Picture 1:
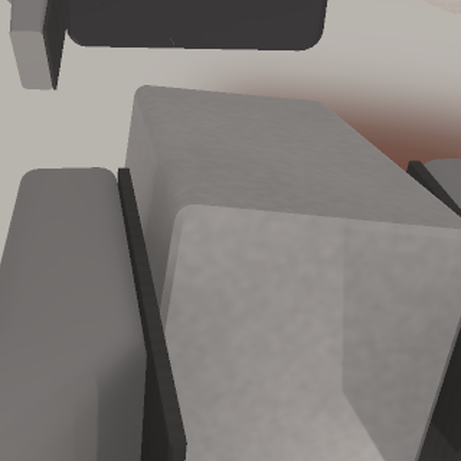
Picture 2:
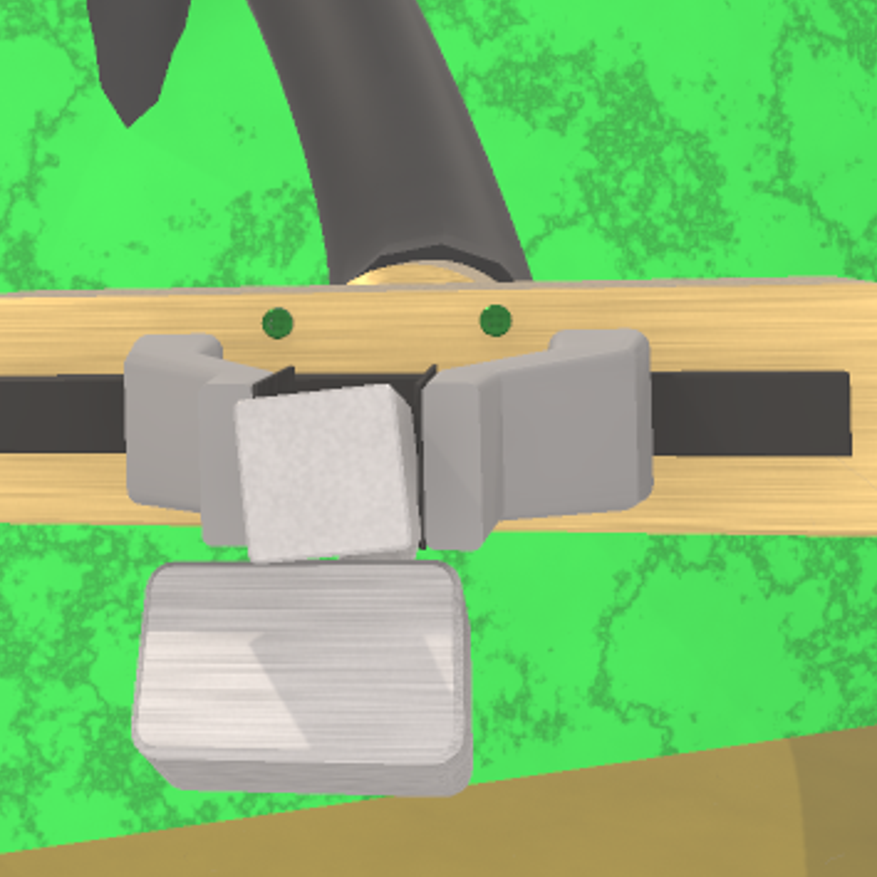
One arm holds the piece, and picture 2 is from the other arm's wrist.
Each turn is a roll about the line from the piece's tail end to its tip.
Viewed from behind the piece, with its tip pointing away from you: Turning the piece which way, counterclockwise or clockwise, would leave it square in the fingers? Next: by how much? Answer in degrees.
counterclockwise, 6.4 degrees

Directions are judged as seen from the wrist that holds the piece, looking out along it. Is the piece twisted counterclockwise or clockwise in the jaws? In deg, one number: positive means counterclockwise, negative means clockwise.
-6.4

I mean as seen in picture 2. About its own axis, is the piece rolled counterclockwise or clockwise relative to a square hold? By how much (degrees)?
counterclockwise, 6.4 degrees

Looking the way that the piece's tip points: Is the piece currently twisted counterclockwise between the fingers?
no

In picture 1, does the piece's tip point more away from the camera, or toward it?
away
